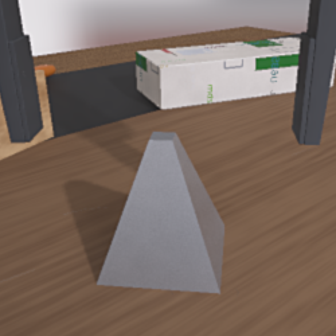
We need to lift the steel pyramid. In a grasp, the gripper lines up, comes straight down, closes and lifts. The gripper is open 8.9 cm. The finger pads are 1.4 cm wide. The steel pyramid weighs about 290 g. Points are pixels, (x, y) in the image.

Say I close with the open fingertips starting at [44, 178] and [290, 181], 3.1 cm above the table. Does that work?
Yes
